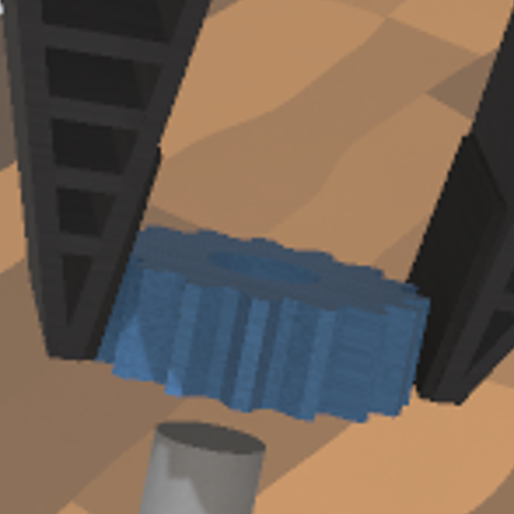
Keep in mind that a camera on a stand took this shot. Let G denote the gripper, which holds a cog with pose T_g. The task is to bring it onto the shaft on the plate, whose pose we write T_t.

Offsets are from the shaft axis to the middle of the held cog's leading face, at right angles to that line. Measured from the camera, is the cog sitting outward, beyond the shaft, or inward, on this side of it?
Outward
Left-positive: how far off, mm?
-1.7 mm
